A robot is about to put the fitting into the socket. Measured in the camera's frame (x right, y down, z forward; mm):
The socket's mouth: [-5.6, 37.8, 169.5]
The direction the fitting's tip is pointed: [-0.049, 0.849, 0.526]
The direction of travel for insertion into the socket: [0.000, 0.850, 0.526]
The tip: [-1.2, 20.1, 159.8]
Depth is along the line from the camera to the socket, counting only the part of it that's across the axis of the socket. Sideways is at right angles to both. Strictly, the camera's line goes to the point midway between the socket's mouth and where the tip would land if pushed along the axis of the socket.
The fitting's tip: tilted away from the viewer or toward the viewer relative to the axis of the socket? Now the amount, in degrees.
0°
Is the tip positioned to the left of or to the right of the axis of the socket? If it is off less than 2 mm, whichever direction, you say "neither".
right
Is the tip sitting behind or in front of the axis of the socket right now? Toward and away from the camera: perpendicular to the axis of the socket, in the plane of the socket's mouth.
behind
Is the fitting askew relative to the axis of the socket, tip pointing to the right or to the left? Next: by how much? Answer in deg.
3° left
